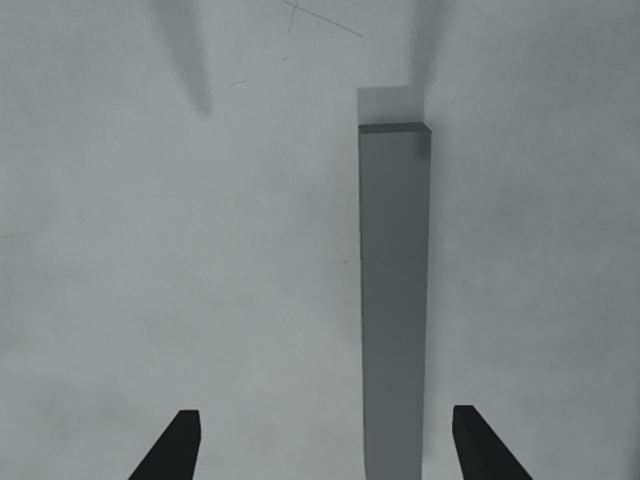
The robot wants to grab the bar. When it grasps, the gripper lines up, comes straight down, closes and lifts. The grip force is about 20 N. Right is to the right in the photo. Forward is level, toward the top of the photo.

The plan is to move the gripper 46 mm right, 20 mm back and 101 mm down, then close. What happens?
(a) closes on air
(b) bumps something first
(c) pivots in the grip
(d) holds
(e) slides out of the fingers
d

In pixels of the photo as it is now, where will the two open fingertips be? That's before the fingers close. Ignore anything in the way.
(345, 312) and (499, 309)

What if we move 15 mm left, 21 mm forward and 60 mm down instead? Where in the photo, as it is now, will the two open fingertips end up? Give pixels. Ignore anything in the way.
(185, 267) and (379, 264)

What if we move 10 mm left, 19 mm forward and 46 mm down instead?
(192, 287) and (398, 284)

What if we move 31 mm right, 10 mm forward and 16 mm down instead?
(312, 359) and (547, 355)

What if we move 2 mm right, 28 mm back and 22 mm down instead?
(224, 447) and (436, 443)

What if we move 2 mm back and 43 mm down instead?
(224, 345) and (425, 342)

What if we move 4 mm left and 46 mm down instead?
(215, 336) and (413, 332)

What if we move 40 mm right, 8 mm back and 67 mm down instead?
(336, 326) and (515, 322)
